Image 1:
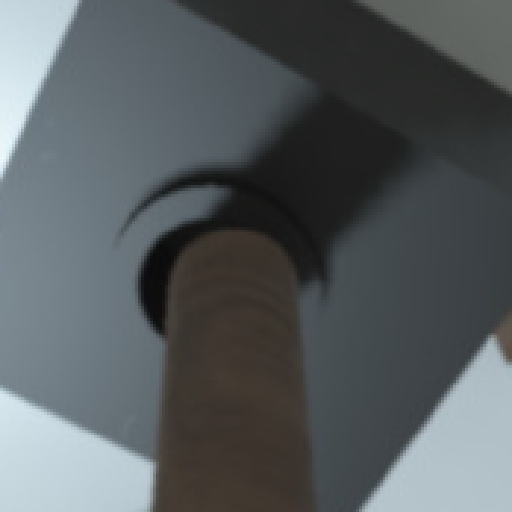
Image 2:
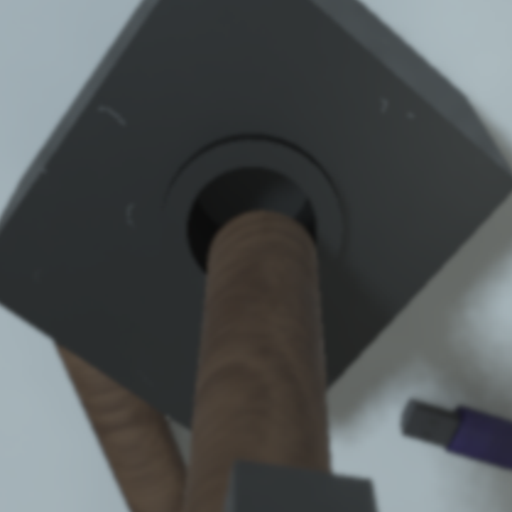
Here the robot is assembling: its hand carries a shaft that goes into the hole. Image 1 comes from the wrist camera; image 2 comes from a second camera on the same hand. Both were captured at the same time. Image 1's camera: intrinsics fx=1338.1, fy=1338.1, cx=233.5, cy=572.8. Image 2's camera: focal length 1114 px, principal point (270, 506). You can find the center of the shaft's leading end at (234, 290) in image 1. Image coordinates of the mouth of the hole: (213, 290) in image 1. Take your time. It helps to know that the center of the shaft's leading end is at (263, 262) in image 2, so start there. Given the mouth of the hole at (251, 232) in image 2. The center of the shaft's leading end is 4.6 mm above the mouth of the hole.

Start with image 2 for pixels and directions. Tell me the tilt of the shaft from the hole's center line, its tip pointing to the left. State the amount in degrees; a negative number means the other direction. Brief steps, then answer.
Tip at (263, 262)
50 mm back along its center line: (260, 431)
If it were straight, that would be at (266, 413)
The difference has a component of 5.4 px to the left
At about 7.88 px/mm, that's 5.4 / 7.88 = 0.7 mm
Its back end leans asin(0.7 / 50) = 1° that way, so its tip points to the right
Answer: -1

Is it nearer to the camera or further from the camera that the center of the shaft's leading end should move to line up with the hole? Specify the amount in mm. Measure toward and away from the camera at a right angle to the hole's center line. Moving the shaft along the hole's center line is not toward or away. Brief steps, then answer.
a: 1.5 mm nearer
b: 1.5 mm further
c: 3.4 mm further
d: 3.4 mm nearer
Image 2: tip at (263, 262), hole at (251, 232)
Image 1: tip at (234, 290), hole at (213, 290)
Let g be the gap along the axis, d the offset away from image 2's camera, and s the offset to the right in image 2
s ≈ 1.8 mm
In image 2 it looks 4.8 mm out along the axis: 0.35 g + 0.94 d - 0.01 s = 4.8
In image 1 it looks -0.5 mm out along the axis: 0.43 g - 0.29 d - 0.85 s = -0.5
Solving: g = 4.7 mm, d = 3.4 mm
Answer: d

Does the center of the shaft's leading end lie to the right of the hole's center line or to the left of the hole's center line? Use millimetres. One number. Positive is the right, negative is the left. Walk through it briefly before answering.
Tip at (263, 262), hole at (251, 232)
Gap along the axis ≈ 4.6 mm
Pushed straight in, it lands at (262, 251)
Its miss has a component of 10.6 px to the right
Scale that way ≈ 6.03 px/mm
Offset = 10.6 / 6.03 = 1.8 mm
Answer: 1.8

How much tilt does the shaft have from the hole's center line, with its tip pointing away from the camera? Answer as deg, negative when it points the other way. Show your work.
If it were straight, the shaft would be seen about 22° from end-on
It's seen about 25° from end-on
Its back end leans 25 - 22 = 3° further from the camera, so its tip points nearer to the camera
Answer: -3

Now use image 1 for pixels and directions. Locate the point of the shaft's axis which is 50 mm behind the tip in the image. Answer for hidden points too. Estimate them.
(234, 495)

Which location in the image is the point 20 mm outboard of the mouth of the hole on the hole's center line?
(203, 358)

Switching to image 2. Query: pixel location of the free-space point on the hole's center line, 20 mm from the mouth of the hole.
(251, 279)

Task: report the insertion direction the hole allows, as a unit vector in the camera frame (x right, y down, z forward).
[-0.01, -0.56, 0.83]

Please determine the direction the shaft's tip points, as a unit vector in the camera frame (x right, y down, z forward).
[0.00, -0.61, 0.80]

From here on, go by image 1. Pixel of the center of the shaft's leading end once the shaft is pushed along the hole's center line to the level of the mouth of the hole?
(235, 275)

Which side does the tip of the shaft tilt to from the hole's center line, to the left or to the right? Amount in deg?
left, 3 degrees

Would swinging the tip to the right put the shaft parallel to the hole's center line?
yes
